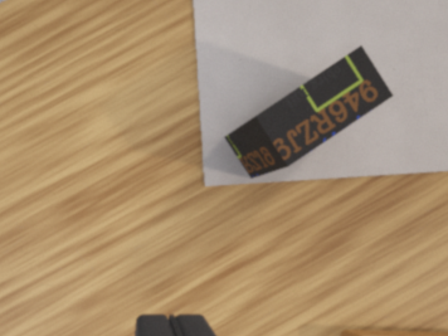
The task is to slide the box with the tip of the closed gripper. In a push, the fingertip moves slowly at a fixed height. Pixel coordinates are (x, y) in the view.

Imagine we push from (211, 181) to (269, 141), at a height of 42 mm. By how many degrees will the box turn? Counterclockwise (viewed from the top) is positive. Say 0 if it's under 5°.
0
